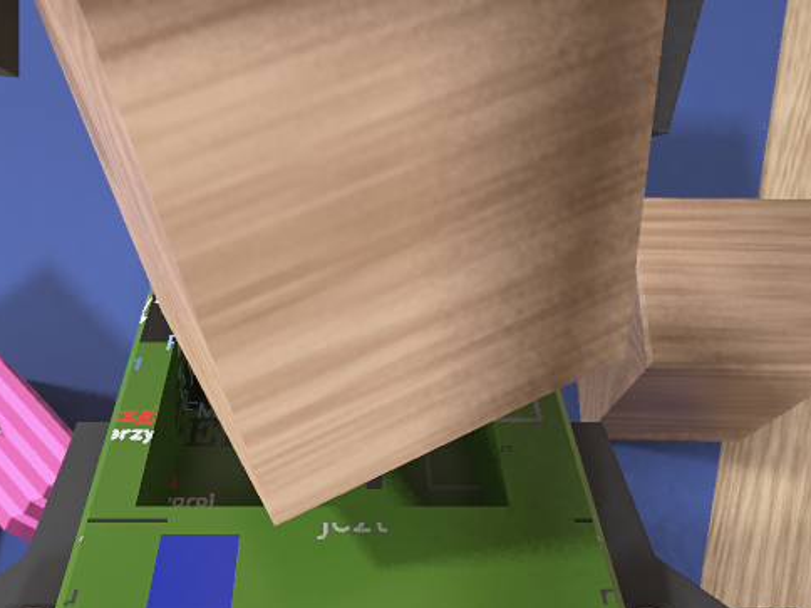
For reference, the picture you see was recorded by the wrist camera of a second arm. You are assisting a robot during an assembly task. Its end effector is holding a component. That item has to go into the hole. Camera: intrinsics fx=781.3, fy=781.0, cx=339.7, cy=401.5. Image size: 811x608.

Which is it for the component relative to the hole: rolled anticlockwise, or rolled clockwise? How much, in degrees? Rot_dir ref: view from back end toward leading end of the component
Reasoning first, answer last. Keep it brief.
Across its leading end, its midline runs from [218, 403] to [508, 276]
Matched to the hole, that would run from [211, 357] to [535, 315]
So it's rolled about 25° anticlockwise
Final answer: 25° anticlockwise
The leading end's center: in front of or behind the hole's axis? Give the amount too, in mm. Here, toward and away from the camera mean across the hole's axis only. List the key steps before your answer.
Leading end at [369, 337], hole at [324, 380]
Gap along the axis ≈ 10.2 mm
Pushed straight in, it lands at [367, 397]
Its miss has a component of 16.5 px toward the viewer
Scale that way ≈ 5.08 px/mm
Offset = 16.5 / 5.08 = 3.2 mm
Final answer: 3.2 mm in front
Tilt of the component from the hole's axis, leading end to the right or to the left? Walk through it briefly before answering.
Leading end at [369, 337]
30 mm back along its center line: [326, 101]
If it were straight, that would be at [377, 96]
The difference has a component of 51.2 px to the left
At about 10.31 px/mm, that's 51.2 / 10.31 = 5.0 mm
Its back end leans asin(5.0 / 30) = 10° that way, so its leading end points to the right
Final answer: Right
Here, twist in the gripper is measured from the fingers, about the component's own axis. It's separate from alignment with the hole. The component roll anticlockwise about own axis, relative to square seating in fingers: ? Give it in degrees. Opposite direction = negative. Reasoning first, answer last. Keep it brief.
Across its leading end, its midline runs from [218, 403] to [508, 276]
Square in the fingers, that would run from [211, 357] to [535, 315]
So it's rolled about 25° anticlockwise
Final answer: +25
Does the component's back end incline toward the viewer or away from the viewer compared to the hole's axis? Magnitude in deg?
1° toward
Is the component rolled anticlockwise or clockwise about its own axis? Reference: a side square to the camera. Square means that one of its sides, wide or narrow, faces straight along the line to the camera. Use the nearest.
Anticlockwise
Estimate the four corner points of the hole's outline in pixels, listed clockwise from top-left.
[187, 286], [465, 286], [509, 506], [135, 506]
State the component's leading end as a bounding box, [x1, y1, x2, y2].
[171, 211, 612, 521]
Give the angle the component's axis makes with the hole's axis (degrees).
10
